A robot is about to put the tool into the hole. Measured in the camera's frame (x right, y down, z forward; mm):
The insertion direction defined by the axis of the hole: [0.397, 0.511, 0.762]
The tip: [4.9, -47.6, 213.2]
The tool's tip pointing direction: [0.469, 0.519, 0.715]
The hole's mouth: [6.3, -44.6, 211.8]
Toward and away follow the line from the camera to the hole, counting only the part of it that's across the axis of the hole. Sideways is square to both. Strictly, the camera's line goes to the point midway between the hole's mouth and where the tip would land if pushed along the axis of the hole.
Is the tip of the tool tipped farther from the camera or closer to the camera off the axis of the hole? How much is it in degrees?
closer, 3°

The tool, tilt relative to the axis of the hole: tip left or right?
right

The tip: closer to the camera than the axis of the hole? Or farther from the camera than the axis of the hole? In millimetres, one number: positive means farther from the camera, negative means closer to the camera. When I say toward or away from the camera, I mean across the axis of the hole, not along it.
+3
